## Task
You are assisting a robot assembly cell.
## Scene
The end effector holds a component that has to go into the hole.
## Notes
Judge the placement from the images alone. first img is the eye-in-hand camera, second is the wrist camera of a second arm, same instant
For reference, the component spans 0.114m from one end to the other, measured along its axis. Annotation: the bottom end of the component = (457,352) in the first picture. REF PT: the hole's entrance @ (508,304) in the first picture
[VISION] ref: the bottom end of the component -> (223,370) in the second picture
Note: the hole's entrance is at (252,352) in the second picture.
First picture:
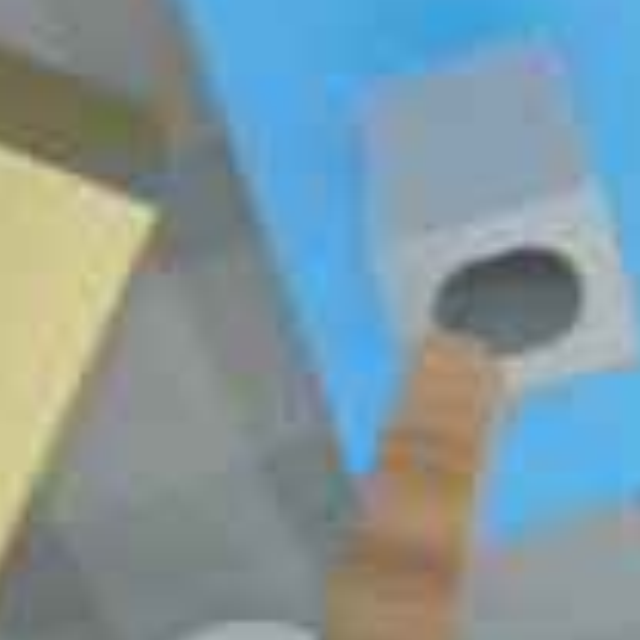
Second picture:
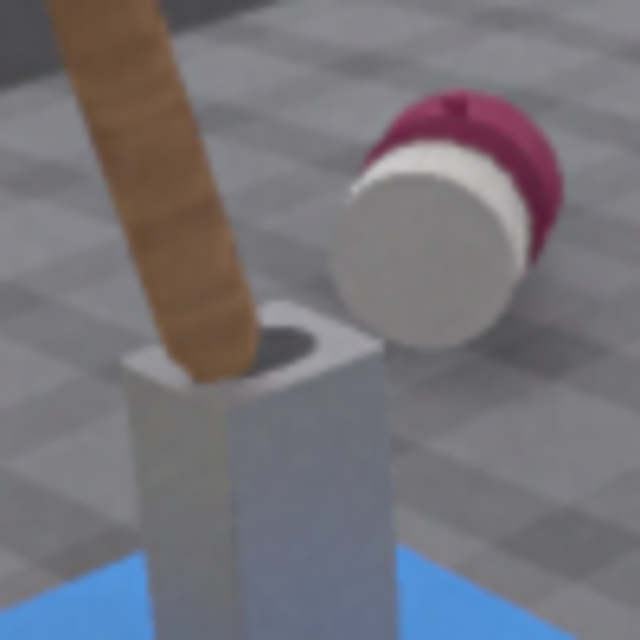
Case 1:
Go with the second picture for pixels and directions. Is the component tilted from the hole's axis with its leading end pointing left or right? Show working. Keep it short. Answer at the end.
Leading end at (223,370)
30 mm back along its center line: (135,106)
If it were straight, that would be at (195,80)
The difference has a component of 61.8 px left
At about 10.82 px/mm, that's 61.8 / 10.82 = 5.7 mm
Its tail end leans asin(5.7 / 30) = 11° that way, so its leading end points right
Final answer: right
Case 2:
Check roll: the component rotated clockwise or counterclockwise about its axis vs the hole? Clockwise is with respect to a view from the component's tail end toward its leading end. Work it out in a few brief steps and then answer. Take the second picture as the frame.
Across its leading end, its midline runs from (195,380) to (251,360)
Matched to the hole, that would run from (200,385) to (246,355)
So it's rolled about 27° clockwise
Final answer: clockwise
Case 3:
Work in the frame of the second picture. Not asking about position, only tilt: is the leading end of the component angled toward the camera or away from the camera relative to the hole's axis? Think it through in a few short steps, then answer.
If it were straight, the component would be seen about 66° from end-on
It's seen about 59° from end-on
Its tail end leans 66 - 59 = 7° toward the camera, so its leading end points away from the camera
Final answer: away
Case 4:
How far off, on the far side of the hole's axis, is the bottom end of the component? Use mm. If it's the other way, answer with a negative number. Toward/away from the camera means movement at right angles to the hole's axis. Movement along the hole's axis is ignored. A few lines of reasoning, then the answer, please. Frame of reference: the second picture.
The second picture: leading end at (223,370), hole at (252,352)
The first picture: leading end at (457,352), hole at (508,304)
Let g be the gap along the axis, d the offset away from the second picture's camera, and s the offset to the right in the second picture
s ≈ -3.0 mm
In the second picture it looks -1.5 mm out along the axis: 0.91 g + 0.41 d = -1.5
In the first picture it looks 3.2 mm out along the axis: 0.48 g - 0.76 d + 0.45 s = 3.2
Solving: g = 0.8 mm, d = -5.5 mm
Final answer: -5.5
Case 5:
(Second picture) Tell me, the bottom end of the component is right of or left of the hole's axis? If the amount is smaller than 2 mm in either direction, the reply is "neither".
left
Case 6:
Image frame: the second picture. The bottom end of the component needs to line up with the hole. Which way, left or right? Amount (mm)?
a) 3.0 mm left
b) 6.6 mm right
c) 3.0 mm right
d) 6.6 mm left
c
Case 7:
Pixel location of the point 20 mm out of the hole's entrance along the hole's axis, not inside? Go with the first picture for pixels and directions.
(532,418)
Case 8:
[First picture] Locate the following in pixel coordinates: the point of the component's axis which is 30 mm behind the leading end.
(402,552)
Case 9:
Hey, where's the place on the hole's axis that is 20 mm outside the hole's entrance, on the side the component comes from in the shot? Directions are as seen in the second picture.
(235,165)
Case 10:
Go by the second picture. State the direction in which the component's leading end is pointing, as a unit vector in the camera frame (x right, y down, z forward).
[0.28, 0.73, 0.62]
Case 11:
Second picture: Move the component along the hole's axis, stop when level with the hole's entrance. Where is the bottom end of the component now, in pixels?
(224,377)
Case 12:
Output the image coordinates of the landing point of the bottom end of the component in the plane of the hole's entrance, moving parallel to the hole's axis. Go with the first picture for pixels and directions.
(456,348)
